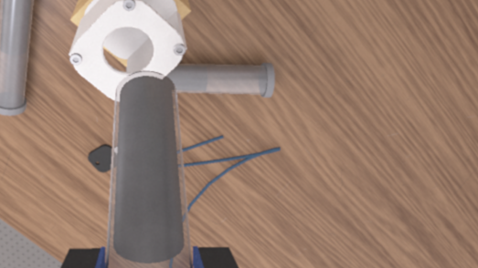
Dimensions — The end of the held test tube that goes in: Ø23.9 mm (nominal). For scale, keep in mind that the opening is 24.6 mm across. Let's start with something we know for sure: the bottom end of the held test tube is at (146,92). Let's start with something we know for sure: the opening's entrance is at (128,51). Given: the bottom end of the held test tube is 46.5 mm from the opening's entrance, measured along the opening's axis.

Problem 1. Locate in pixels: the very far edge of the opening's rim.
(127,74)

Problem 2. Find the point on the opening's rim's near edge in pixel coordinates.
(128,27)

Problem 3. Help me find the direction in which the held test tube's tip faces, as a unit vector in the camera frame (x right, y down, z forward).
[-0.02, -0.64, 0.77]

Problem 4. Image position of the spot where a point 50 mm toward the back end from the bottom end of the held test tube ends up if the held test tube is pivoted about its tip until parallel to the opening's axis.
(146,172)

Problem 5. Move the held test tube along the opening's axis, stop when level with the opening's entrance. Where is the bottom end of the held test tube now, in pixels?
(145,46)

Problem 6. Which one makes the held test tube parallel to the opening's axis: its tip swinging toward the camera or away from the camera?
Away

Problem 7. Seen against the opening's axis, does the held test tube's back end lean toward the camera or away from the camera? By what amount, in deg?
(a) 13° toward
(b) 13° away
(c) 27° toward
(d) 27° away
b

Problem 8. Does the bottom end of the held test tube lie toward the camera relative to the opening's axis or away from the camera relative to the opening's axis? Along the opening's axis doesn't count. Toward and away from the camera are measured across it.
Toward

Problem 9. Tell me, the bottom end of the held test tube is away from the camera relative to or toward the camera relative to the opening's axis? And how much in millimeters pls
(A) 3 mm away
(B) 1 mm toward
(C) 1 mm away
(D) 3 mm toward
D

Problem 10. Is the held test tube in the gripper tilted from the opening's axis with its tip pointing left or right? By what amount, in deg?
Left, 1°

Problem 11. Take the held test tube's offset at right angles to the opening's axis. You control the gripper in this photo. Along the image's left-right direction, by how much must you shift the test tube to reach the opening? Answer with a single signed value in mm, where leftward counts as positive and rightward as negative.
+8 mm
